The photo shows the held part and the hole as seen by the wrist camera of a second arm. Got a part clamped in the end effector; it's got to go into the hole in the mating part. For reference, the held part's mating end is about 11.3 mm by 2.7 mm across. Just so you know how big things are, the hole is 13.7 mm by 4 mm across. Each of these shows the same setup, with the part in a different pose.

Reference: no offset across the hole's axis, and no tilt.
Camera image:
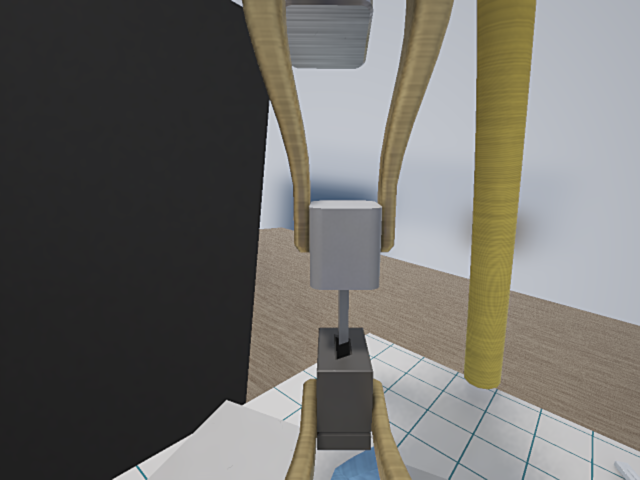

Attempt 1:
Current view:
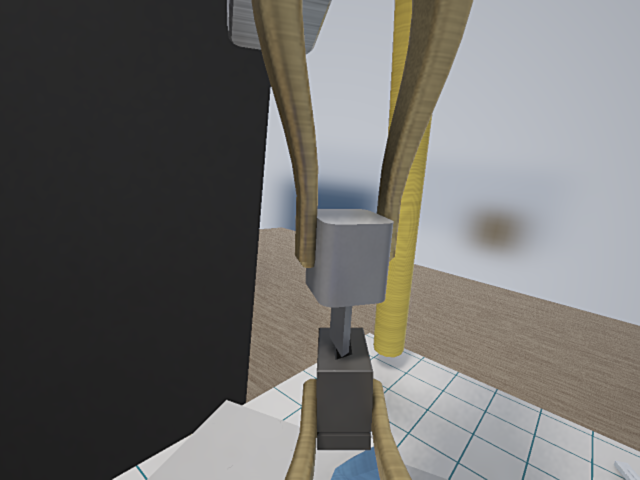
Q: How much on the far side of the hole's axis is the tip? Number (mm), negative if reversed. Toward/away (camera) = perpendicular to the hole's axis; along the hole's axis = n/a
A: -1.7
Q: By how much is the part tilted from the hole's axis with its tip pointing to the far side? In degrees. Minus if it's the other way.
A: 3
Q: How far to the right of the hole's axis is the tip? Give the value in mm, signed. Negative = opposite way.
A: -1.0
